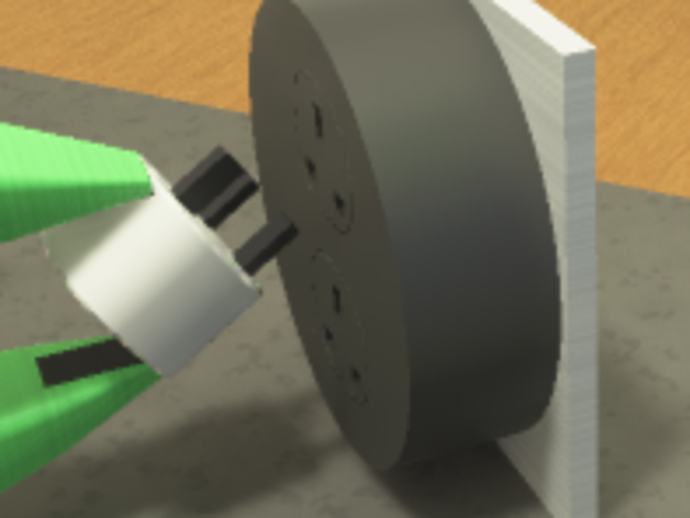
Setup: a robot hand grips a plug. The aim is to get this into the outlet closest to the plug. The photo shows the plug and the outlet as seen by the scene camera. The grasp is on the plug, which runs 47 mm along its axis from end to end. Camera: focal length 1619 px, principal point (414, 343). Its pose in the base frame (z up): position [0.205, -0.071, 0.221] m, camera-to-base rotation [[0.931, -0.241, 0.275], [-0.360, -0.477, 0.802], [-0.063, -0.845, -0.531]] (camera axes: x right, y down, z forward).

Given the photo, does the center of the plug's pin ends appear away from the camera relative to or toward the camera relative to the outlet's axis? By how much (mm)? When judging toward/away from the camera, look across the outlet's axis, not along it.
Can't tell exactly from this view: somewhere between 13.0 mm toward and 1.0 mm away. A closer look or another angle would help.
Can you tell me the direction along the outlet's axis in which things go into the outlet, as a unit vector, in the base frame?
[1.00, 0.00, 0.00]
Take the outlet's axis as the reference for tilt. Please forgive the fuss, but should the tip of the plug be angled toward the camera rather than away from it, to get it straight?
No
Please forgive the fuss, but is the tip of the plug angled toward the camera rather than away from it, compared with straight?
Yes
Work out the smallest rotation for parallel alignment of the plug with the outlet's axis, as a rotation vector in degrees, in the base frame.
[0, 31, -3]
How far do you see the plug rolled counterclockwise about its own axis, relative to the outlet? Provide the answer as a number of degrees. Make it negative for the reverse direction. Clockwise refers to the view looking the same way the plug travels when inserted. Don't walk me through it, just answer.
-10
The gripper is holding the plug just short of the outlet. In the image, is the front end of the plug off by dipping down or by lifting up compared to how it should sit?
up
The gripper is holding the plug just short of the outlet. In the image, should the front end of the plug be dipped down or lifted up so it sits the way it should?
down
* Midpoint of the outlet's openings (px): (321, 151)
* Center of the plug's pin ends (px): (250, 175)
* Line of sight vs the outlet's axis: 76 deg
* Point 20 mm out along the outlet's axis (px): (242, 169)
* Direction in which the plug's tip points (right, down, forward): [0.74, -0.67, 0.00]
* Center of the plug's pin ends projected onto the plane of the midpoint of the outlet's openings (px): (324, 159)
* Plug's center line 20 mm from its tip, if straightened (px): (168, 193)
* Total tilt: 32 deg
